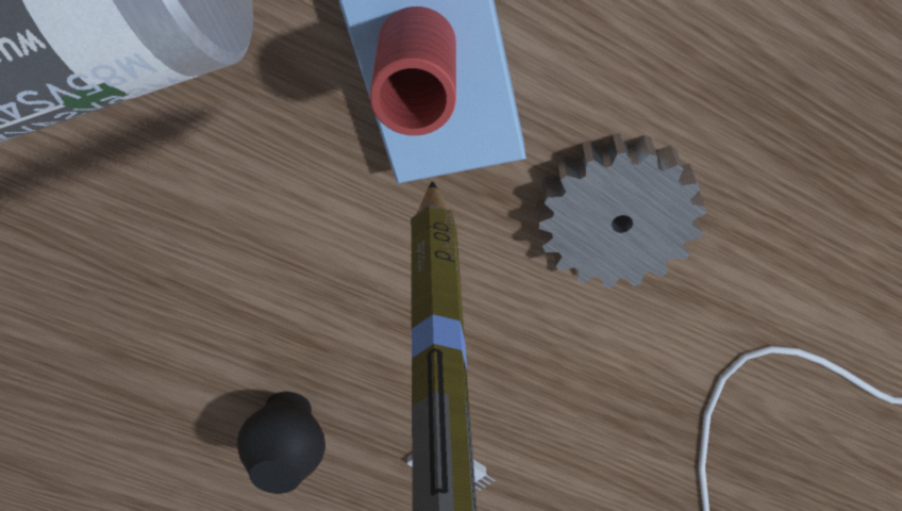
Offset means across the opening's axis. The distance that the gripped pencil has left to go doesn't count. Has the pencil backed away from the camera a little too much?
Yes
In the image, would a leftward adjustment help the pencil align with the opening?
Yes
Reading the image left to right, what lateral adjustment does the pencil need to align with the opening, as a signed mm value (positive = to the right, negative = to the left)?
-5.2 mm
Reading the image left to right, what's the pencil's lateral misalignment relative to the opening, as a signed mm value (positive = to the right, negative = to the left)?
+5.2 mm
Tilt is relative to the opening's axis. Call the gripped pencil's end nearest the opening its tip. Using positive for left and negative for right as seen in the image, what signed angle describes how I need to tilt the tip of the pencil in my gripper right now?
-2°
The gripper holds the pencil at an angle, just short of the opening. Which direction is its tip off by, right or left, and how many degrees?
Left, 2 degrees
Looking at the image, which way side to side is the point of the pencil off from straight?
Left
